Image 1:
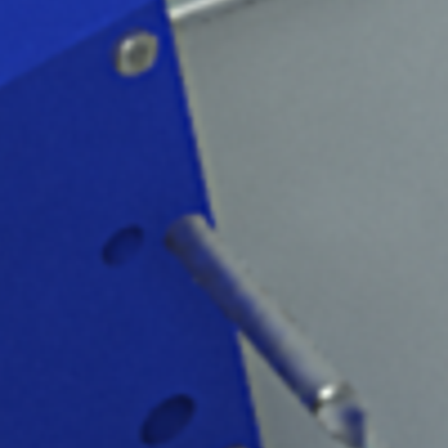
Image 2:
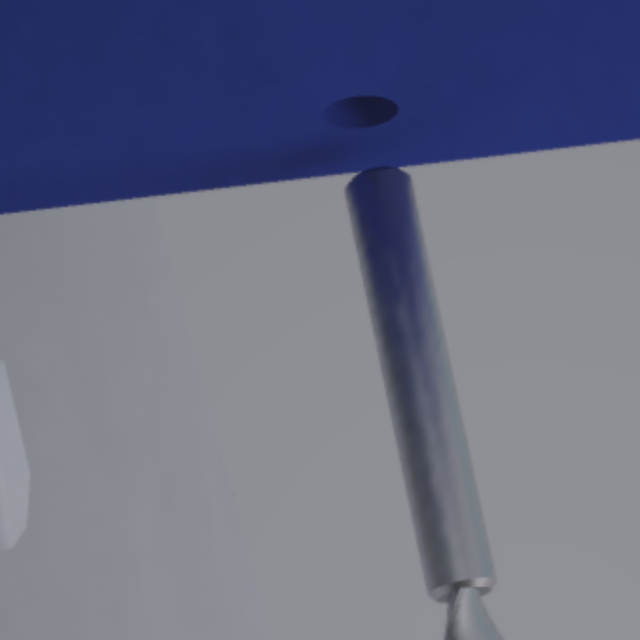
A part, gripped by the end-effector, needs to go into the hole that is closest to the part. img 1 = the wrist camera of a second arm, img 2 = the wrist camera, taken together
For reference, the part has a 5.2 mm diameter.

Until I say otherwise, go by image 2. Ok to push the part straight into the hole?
No. Swing the part's tail end 5 deg left and 4 deg to the far side, pivoting on its leading end. Shift the part 0.7 mm left and 6.2 mm to the near side. Then slide it straight in.
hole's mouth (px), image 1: (123, 246)
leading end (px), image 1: (182, 230)
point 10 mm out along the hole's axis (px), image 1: (173, 300)
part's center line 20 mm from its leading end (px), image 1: (274, 334)
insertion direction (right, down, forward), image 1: [-0.64, -0.61, 0.47]
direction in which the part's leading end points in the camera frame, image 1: [-0.59, -0.58, 0.56]
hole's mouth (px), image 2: (360, 112)
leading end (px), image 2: (377, 179)
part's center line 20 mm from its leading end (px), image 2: (429, 429)
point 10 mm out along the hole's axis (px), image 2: (375, 246)
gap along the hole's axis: 2.7 mm
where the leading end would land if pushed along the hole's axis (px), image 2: (373, 145)
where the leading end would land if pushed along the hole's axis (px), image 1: (169, 216)
